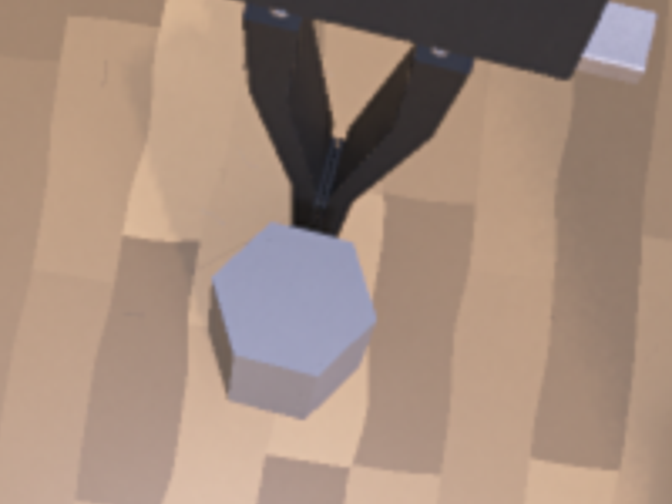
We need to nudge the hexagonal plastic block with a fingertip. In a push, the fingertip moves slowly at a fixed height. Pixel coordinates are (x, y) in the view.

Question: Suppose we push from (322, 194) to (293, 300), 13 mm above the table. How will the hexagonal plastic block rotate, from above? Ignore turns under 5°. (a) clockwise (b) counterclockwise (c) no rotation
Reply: c
